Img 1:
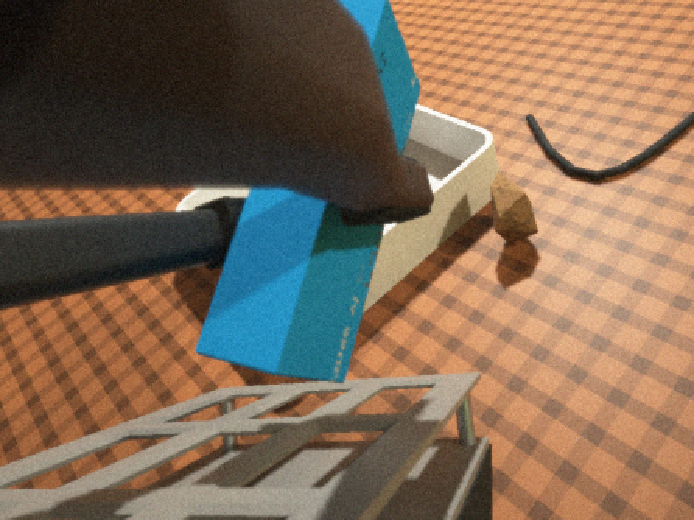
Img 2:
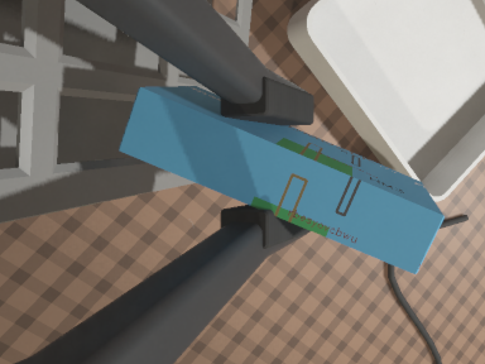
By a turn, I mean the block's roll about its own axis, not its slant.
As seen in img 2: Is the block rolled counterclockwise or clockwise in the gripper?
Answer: counterclockwise
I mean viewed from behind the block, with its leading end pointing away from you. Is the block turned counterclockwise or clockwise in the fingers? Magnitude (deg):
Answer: counterclockwise, 11°
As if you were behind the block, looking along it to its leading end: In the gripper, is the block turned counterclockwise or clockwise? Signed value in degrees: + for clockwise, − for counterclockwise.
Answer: -11
